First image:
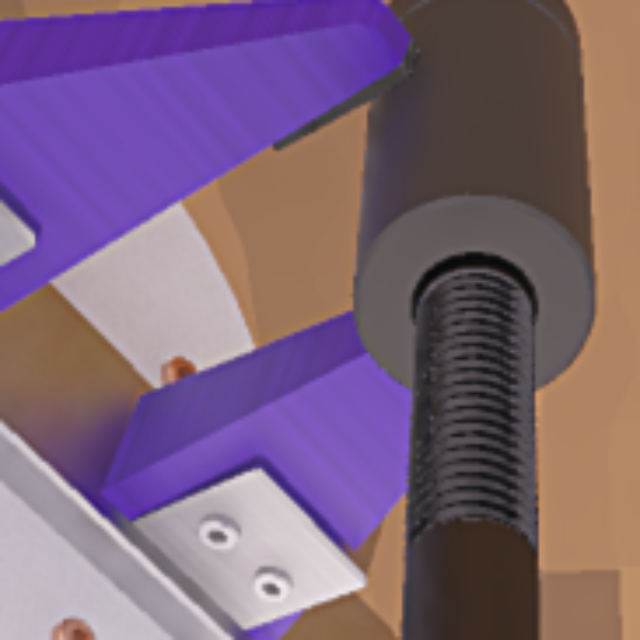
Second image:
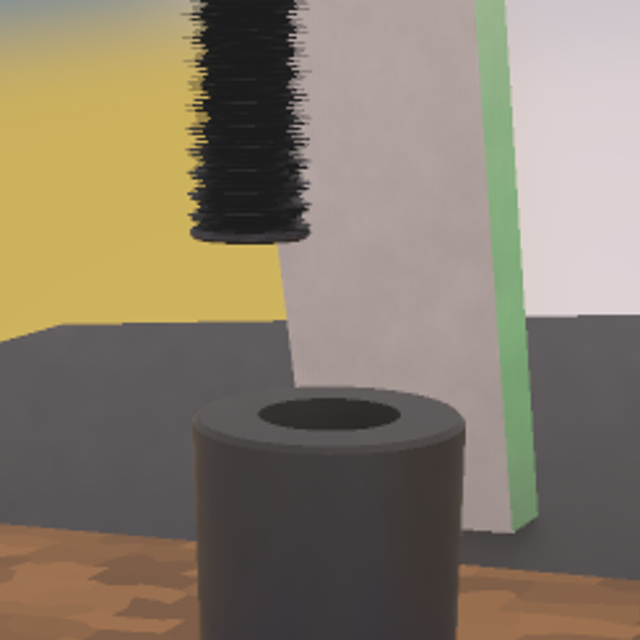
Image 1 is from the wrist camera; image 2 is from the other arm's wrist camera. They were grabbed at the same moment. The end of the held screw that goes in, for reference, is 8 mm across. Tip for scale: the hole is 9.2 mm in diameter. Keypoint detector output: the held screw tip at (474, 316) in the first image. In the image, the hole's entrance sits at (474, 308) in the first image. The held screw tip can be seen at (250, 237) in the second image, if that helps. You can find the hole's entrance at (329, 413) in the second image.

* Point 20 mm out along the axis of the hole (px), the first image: (472, 482)
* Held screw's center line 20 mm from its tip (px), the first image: (472, 508)
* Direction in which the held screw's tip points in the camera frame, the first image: [0.03, -0.74, 0.67]
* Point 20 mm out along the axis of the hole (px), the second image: (331, 76)
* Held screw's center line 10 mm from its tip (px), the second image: (247, 66)
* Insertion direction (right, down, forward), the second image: [0.00, 0.91, 0.41]
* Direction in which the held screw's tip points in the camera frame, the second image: [0.00, 0.91, 0.41]
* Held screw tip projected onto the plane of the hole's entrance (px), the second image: (252, 400)
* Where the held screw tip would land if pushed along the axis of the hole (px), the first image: (475, 230)

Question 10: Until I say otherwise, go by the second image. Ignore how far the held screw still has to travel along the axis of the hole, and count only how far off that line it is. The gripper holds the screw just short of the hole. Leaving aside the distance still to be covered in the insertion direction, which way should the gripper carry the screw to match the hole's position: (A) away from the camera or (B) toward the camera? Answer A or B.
B

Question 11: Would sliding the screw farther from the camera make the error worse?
Yes

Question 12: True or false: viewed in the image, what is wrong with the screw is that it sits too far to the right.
False

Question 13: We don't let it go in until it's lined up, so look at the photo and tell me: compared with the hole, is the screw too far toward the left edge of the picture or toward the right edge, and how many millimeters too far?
Toward the left edge, 5 mm
